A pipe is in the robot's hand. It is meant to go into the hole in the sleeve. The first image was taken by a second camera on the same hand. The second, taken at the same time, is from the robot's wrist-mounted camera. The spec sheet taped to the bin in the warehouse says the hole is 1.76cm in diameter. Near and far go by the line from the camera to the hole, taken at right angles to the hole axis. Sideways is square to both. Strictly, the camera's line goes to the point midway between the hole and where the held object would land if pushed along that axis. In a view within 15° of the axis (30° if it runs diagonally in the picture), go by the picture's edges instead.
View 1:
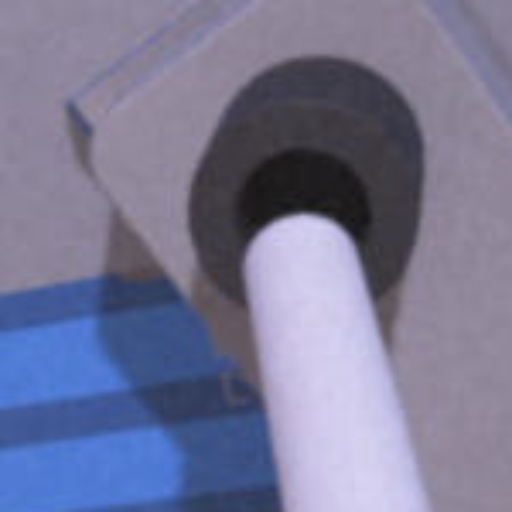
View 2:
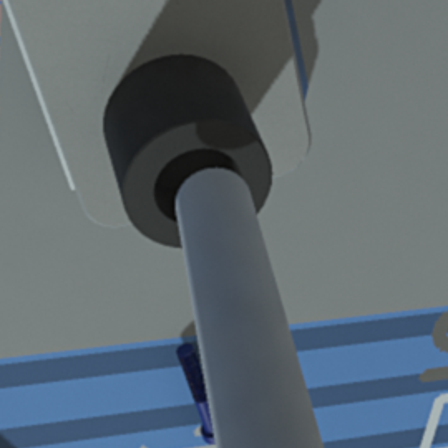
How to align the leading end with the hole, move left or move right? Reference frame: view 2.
left
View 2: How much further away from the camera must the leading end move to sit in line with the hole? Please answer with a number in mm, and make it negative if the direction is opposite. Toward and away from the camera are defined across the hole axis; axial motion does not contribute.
+3.1
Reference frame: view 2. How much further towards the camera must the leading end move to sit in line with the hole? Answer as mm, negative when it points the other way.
-3.1
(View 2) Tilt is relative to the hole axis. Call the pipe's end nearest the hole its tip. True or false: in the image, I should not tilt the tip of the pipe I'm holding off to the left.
False
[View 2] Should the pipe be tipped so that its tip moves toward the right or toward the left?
Its tip should move toward the left.
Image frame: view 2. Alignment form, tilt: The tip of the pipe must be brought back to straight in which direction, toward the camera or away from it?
The tip must be brought back 11° toward the camera.
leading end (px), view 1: (301, 268)
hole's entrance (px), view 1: (302, 216)
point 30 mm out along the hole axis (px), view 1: (281, 290)
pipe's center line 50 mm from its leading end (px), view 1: (346, 469)
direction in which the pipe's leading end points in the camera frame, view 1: [0.00, -0.53, 0.85]
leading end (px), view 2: (213, 203)
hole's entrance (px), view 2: (197, 187)
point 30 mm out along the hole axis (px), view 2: (231, 278)
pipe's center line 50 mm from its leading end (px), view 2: (243, 335)
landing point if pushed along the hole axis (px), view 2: (201, 171)
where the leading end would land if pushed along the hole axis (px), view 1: (307, 242)
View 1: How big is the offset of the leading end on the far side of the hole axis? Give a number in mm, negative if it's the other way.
+3.2
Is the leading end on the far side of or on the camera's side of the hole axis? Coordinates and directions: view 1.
far side
